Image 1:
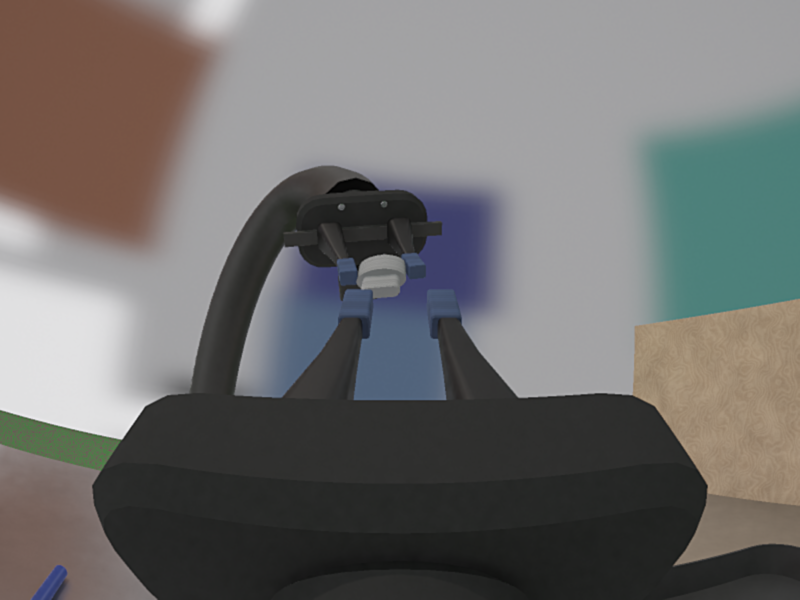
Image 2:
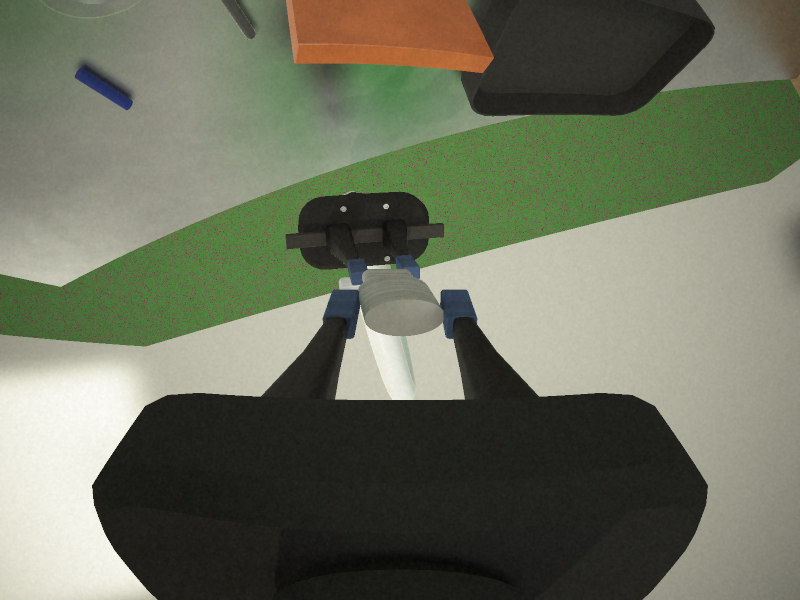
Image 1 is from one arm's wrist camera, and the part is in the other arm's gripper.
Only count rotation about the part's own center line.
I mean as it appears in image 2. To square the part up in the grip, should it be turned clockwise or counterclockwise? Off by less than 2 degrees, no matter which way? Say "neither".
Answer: Counterclockwise

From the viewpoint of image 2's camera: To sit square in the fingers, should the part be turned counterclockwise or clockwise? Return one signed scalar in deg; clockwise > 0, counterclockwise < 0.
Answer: -5

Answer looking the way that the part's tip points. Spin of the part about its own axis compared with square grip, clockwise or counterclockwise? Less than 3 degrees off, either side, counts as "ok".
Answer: Clockwise

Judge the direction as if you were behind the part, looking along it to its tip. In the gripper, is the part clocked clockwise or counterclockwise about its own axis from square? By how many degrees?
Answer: Clockwise, 5 degrees

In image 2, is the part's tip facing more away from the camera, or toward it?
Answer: Away
